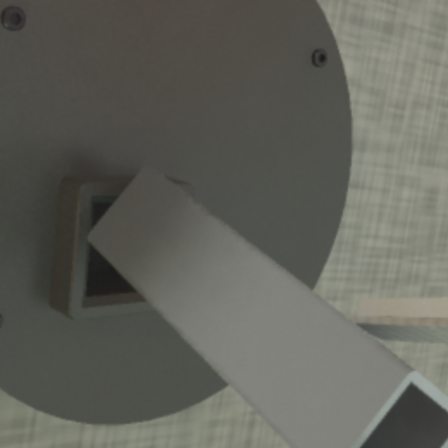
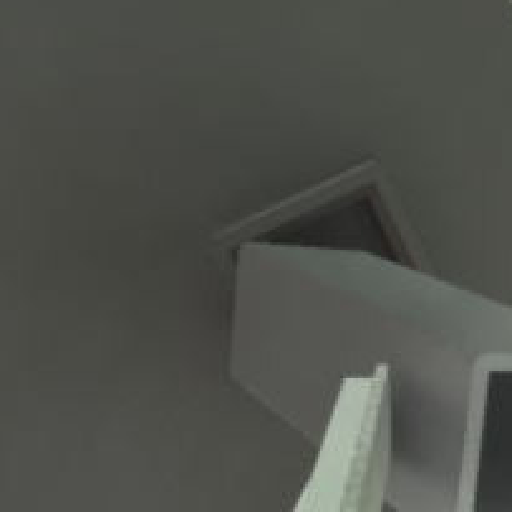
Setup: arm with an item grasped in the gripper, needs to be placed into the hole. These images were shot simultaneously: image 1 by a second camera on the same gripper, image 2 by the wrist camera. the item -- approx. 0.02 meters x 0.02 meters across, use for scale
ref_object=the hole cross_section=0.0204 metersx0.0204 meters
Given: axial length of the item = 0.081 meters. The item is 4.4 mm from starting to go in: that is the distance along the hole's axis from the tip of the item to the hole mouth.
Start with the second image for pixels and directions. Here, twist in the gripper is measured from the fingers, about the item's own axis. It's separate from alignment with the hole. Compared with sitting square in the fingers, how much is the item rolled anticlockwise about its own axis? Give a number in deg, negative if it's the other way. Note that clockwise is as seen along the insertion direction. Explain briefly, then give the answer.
Across its tip, its midline runs from (295, 381) to (307, 247)
Square in the fingers, that would run from (305, 380) to (298, 246)
So it's rolled about 8° clockwise
Final answer: -8
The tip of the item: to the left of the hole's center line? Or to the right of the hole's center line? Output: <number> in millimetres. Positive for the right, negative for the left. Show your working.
Tip at (301, 314), hole at (337, 287)
Gap along the axis ≈ 4.4 mm
Pushed straight in, it lands at (299, 309)
Its miss has a component of 39.2 px to the left
Scale that way ≈ 6.73 px/mm
Offset = 39.2 / 6.73 = 5.8 mm
Final answer: -5.8
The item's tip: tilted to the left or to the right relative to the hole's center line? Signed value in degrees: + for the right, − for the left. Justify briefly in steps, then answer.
Tip at (301, 314)
50 mm back along its center line: (432, 388)
If it were straight, that would be at (334, 397)
The difference has a component of 100.0 px to the right
At about 8.78 px/mm, that's 100.0 / 8.78 = 11.4 mm
Its back end leans asin(11.4 / 50) = 13° that way, so its tip points to the left
Final answer: -13
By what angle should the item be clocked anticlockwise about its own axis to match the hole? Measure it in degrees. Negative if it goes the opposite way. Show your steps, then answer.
Across its tip, its midline runs from (295, 381) to (307, 247)
Matched to the hole, that would run from (330, 372) to (271, 254)
So it's rolled about 32° clockwise
Final answer: 32
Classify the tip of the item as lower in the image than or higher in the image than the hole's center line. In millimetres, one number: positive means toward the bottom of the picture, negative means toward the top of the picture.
3.1
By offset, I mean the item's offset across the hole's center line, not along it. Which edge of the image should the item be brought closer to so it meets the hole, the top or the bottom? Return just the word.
top
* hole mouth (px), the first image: (134, 249)
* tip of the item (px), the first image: (147, 224)
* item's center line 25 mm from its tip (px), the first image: (206, 276)
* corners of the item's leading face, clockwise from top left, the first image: (147, 162), (205, 210), (147, 281), (84, 238)
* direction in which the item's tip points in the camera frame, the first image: [-0.55, -0.37, 0.75]
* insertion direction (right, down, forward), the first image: [-0.66, -0.17, 0.73]
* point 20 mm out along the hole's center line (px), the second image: (352, 311)
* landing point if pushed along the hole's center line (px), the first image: (135, 220)
